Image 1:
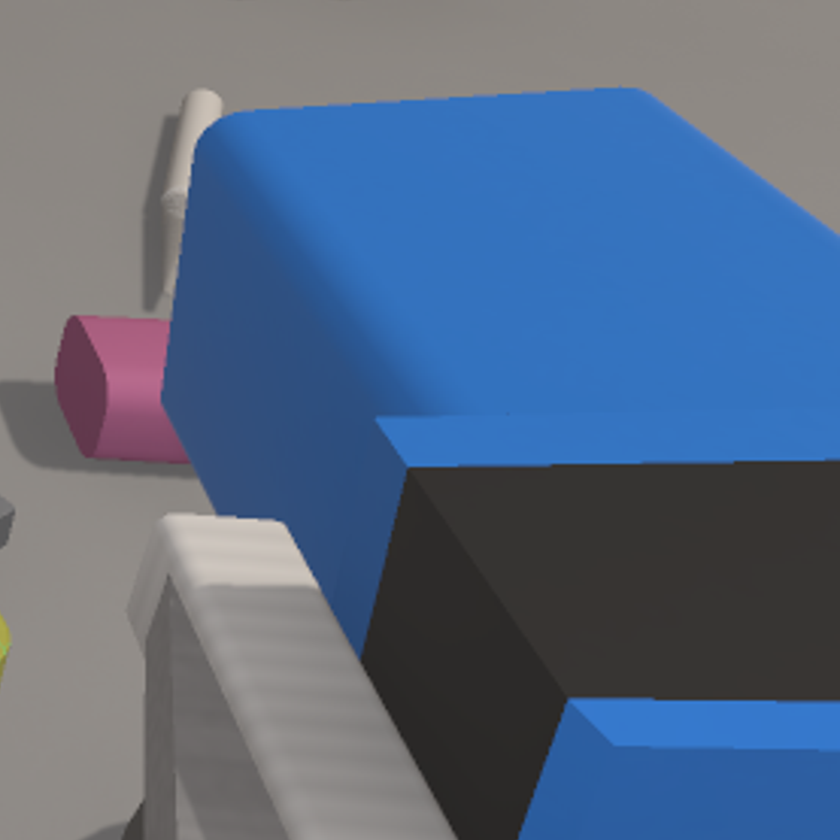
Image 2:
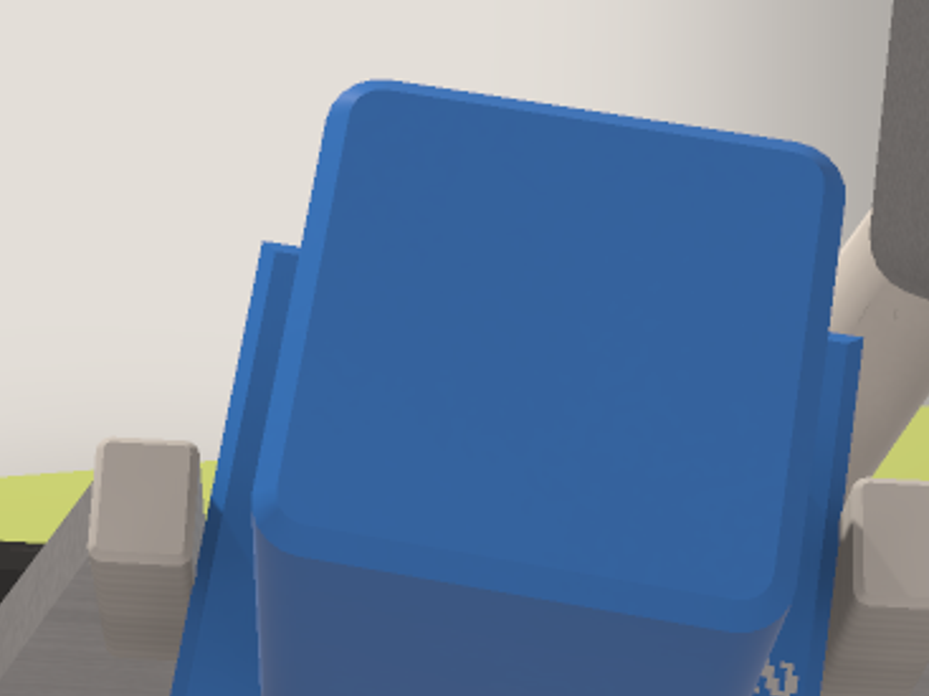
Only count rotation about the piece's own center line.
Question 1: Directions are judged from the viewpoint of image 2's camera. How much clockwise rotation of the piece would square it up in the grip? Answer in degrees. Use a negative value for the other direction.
-7
